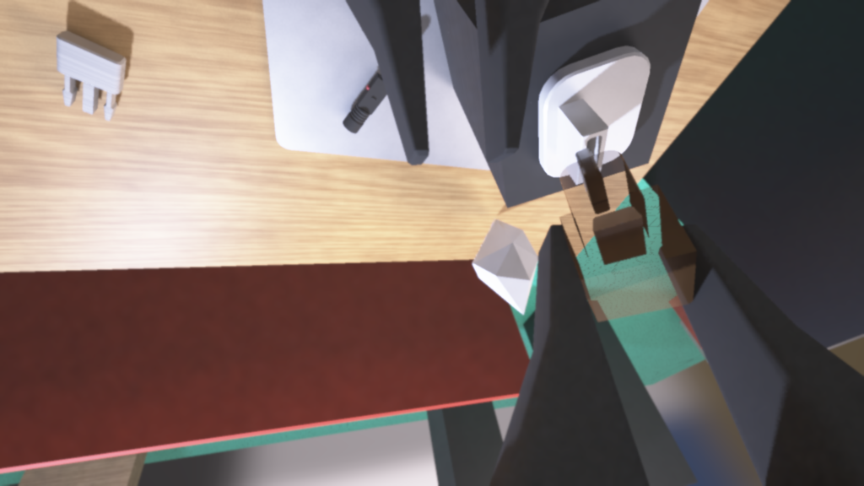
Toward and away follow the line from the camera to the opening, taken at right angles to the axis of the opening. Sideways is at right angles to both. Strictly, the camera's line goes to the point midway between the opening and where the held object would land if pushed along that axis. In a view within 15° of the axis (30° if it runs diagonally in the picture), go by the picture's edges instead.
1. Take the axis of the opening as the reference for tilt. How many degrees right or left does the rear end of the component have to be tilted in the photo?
9° right.
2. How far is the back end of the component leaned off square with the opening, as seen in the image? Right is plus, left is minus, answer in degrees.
-9°
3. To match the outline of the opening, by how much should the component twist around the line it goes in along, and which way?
Clockwise, 15°.
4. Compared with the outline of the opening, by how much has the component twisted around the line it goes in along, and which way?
Anticlockwise, 15°.
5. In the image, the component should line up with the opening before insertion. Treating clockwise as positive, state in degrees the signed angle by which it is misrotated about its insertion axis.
-15°
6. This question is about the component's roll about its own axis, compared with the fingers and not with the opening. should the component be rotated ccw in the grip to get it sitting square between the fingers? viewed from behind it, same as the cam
no
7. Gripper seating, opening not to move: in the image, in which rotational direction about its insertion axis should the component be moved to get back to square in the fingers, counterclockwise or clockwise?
Clockwise
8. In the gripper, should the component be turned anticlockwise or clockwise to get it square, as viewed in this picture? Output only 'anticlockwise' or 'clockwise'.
clockwise
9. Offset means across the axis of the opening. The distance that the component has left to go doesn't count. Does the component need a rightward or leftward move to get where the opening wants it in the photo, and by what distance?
Rightward, 3 mm
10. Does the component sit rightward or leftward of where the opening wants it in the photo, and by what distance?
Leftward, 3 mm
